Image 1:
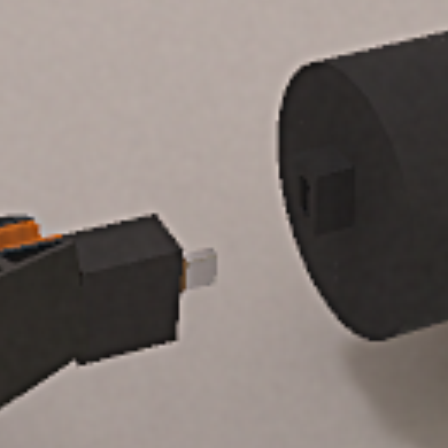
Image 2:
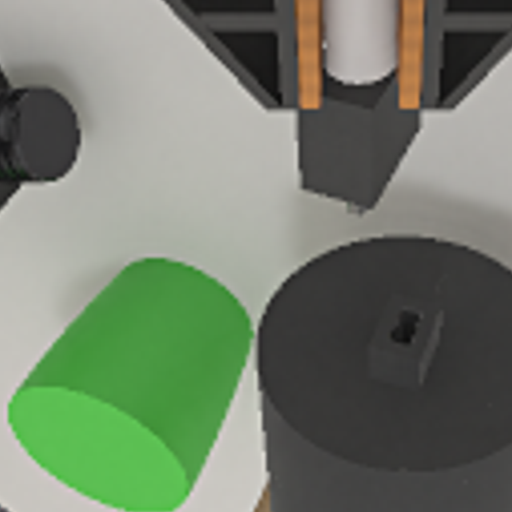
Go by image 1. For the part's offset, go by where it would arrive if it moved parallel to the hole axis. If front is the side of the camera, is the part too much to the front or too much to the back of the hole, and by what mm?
Too much to the front, 4.1 mm.

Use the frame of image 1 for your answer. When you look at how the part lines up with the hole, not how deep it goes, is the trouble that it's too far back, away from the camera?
No

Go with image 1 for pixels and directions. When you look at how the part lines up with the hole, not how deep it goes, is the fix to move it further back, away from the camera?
Yes

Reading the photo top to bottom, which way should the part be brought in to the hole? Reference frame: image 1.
Toward the top

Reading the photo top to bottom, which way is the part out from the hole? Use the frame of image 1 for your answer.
Toward the bottom

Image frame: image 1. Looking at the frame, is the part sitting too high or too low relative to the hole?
Too low

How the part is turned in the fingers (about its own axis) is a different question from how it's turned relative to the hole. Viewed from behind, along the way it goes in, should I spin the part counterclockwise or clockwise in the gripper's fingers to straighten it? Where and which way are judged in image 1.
counterclockwise
